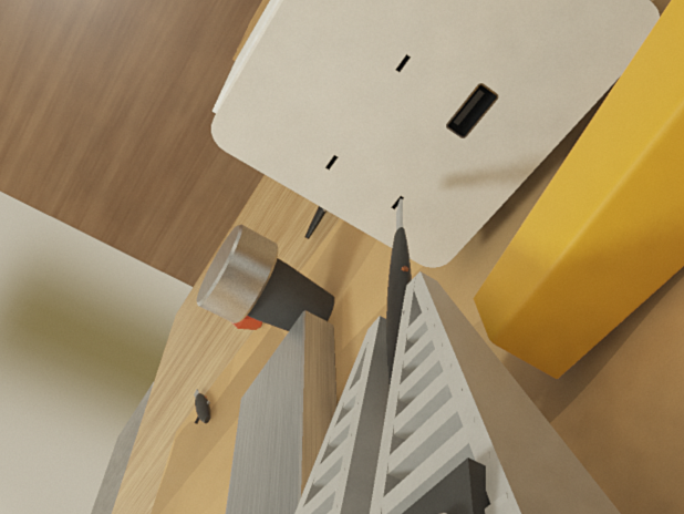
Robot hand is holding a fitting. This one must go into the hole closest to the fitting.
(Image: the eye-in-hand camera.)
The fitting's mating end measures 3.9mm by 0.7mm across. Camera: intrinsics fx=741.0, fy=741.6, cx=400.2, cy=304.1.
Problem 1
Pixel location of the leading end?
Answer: (399, 205)

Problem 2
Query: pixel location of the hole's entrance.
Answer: (397, 202)

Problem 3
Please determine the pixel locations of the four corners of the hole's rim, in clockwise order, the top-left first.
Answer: (400, 195), (404, 197), (394, 210), (390, 207)

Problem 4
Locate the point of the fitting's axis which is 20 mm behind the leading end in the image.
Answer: (399, 253)

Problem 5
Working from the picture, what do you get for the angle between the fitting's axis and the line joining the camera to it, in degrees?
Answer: 31

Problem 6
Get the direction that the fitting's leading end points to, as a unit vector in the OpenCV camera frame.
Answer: [0.00, -0.63, 0.78]

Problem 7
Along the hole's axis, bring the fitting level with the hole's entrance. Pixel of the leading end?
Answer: (399, 187)

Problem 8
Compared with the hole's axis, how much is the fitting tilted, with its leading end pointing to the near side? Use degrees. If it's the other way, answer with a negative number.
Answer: 0

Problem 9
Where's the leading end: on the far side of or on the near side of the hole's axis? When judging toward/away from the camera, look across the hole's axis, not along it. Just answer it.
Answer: Near side

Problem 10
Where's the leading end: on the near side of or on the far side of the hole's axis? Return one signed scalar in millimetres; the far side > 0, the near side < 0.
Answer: -4.4

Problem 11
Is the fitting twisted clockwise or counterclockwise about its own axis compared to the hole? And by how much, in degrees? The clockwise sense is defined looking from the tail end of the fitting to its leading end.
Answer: 22° counterclockwise

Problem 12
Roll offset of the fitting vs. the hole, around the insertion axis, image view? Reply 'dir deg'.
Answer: ccw 22

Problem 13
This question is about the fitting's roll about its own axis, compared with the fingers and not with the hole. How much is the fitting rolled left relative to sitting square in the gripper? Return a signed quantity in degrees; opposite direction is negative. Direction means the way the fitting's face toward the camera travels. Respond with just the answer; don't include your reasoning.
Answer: +22

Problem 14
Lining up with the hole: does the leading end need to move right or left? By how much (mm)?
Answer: 0.5 mm left

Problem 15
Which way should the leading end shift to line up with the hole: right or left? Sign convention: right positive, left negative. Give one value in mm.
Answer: -0.5
